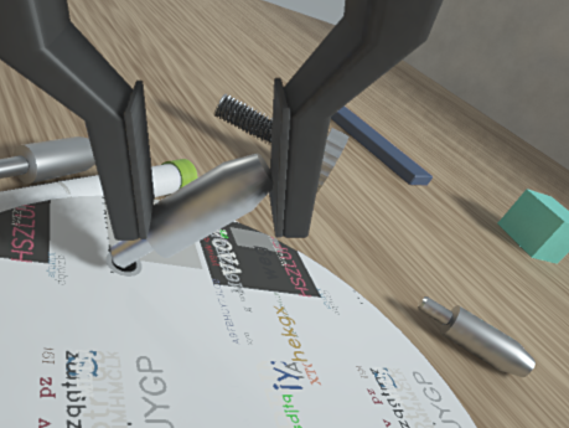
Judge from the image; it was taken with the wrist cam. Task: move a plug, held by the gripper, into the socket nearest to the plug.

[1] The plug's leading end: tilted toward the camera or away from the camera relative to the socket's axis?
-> Toward

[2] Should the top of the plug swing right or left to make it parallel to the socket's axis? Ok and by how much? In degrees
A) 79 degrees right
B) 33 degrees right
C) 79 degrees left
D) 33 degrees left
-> D

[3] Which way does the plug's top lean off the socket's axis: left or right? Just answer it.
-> Right

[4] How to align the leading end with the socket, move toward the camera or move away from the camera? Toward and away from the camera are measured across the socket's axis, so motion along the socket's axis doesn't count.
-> Away

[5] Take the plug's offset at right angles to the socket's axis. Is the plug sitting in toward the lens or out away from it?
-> in
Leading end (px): [116, 257]
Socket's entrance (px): [124, 263]
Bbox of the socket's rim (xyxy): [111, 253, 137, 272]
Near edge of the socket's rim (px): [120, 271]
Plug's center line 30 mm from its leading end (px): [230, 190]
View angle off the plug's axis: 63 degrees
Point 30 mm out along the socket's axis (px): [168, 156]
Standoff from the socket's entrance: 0.37 cm
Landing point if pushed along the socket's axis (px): [111, 269]
